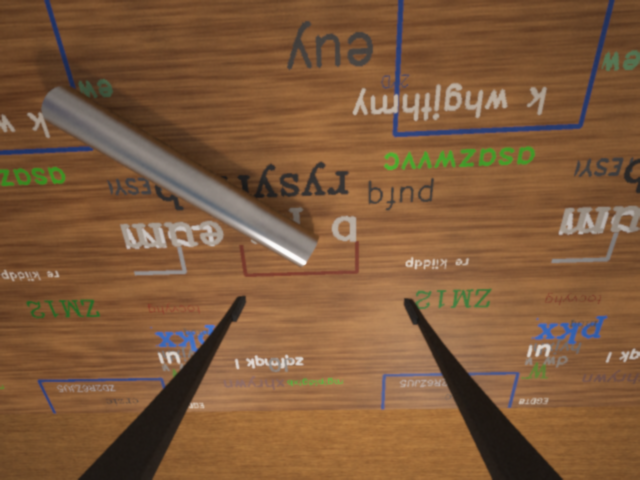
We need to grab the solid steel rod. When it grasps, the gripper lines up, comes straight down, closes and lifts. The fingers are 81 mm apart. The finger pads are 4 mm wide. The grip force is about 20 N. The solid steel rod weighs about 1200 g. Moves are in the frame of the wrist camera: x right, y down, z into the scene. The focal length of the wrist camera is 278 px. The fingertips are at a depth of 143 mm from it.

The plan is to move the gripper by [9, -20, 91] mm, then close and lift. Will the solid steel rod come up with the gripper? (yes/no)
no
